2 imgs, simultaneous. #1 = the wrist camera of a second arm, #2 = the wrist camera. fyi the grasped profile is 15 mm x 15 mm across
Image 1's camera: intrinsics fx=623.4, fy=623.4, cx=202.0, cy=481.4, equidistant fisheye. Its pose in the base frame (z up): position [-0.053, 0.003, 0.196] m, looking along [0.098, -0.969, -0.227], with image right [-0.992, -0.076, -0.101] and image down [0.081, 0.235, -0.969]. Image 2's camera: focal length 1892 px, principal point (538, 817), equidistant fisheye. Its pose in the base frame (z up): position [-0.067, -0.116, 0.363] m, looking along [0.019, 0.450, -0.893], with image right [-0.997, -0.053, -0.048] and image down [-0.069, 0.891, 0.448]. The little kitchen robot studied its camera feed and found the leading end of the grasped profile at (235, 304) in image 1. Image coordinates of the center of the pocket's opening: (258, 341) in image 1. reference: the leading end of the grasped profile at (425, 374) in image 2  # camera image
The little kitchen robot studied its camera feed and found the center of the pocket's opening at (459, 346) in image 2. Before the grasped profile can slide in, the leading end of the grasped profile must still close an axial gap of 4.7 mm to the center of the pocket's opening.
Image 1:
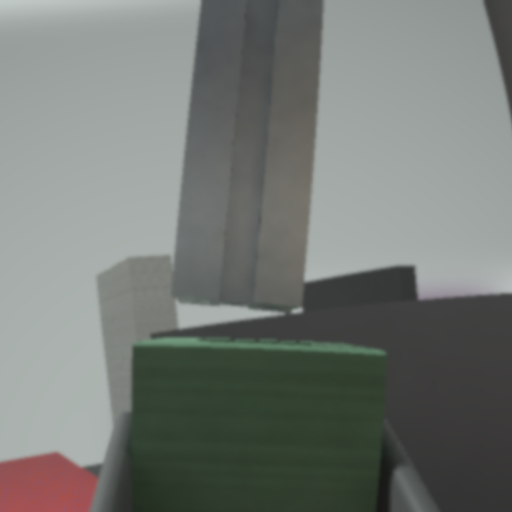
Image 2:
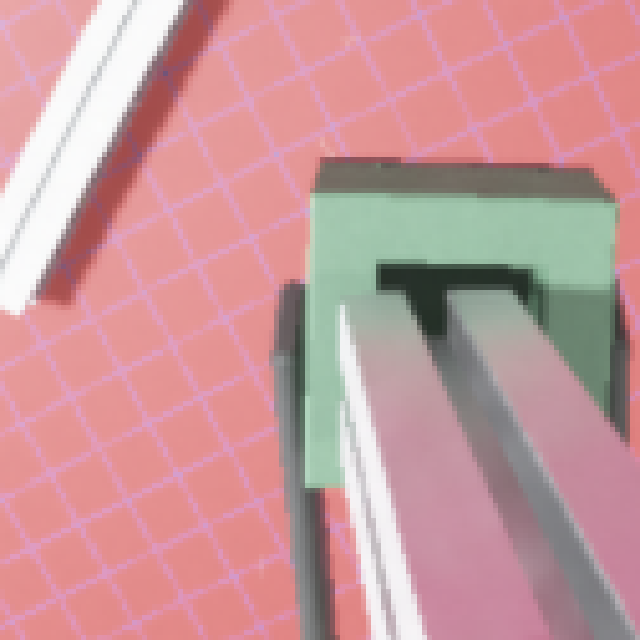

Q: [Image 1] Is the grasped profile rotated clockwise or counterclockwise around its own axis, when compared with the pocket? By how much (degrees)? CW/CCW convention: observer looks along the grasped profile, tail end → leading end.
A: counterclockwise, 2 deg
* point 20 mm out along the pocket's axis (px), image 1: (262, 189)
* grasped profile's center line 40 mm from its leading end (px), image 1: (260, 22)
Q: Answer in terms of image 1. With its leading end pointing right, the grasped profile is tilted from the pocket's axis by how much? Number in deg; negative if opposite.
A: -4
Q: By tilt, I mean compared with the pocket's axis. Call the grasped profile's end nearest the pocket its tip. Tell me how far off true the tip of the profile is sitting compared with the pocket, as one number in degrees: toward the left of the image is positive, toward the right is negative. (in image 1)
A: 4°
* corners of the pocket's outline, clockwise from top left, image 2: (376, 261), (548, 266), (539, 429), (372, 425)
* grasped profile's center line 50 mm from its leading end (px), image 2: (493, 543)
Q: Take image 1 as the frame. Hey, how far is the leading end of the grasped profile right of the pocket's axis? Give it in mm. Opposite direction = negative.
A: -3
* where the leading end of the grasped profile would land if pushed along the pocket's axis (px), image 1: (234, 341)
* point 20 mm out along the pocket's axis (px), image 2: (468, 402)
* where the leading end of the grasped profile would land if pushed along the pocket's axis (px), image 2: (424, 362)
